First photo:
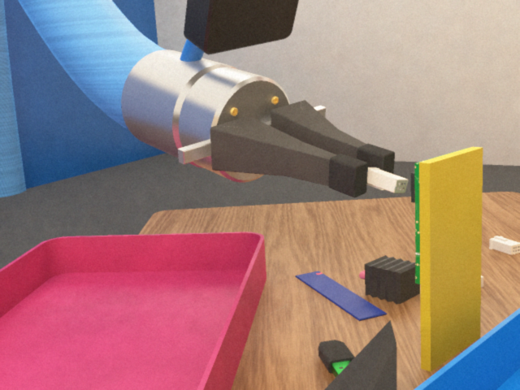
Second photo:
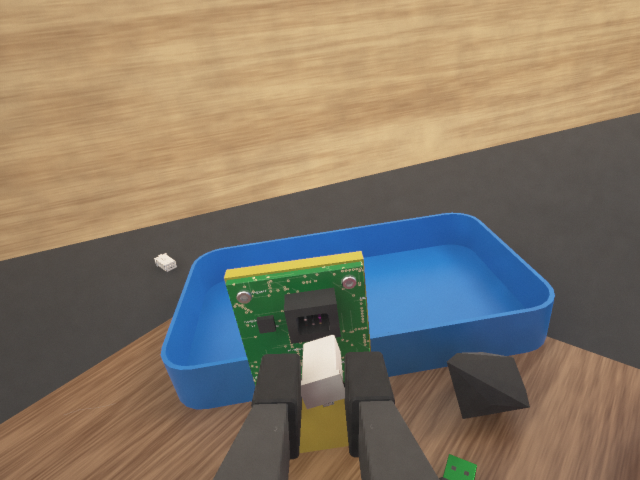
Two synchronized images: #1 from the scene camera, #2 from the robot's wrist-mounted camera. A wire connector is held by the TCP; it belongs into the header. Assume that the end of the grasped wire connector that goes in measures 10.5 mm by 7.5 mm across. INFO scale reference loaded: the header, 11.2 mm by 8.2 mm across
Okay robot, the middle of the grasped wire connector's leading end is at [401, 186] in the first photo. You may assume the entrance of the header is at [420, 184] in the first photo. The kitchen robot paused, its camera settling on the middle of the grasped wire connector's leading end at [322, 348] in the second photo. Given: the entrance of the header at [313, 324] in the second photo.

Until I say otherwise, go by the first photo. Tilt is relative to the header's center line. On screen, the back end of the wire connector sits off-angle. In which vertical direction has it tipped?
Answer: Up

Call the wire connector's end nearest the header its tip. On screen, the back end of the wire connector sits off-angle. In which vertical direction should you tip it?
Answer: Down

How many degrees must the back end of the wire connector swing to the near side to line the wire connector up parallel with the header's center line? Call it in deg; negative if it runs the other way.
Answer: -1

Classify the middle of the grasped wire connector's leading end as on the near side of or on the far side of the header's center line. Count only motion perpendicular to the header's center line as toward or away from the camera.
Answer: Near side

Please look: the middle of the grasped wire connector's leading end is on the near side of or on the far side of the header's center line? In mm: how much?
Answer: Near side, 1.7 mm

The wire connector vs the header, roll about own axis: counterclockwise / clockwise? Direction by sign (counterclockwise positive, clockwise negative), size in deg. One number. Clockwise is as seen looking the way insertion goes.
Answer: 11

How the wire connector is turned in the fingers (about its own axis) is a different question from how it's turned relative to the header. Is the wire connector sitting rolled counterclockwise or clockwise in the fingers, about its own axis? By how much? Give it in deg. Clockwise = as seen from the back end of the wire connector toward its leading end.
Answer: Counterclockwise, 18 deg
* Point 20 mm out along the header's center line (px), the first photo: [387, 180]
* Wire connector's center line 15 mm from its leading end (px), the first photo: [378, 178]
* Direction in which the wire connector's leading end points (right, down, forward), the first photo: [0.67, 0.30, -0.68]
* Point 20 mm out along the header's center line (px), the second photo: [316, 368]
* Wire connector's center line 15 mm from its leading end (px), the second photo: [322, 378]
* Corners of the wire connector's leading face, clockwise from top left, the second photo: [303, 343], [333, 333], [341, 352], [310, 362]
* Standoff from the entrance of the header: 10.1 mm
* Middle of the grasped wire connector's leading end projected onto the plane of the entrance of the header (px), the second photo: [320, 327]
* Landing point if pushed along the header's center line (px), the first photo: [418, 188]
